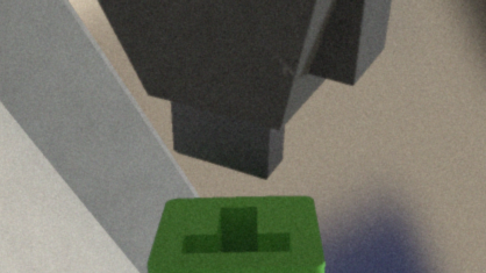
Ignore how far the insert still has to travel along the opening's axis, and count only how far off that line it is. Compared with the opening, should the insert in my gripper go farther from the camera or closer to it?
It should go closer to the camera.
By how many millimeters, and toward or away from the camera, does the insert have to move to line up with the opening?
1 mm toward the camera.
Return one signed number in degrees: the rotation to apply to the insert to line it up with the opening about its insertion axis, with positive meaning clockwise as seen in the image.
-26
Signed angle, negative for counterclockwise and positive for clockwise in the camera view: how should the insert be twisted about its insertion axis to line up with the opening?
-26°
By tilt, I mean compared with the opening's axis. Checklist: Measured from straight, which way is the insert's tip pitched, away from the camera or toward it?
The tip is pitched 16° away from the camera.
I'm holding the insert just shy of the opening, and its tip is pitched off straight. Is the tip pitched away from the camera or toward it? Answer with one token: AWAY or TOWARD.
AWAY
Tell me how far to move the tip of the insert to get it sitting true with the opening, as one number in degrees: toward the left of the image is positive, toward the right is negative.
-2°
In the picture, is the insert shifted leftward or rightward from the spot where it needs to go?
It's shifted rightward.
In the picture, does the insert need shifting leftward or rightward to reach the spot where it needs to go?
It needs shifting leftward.
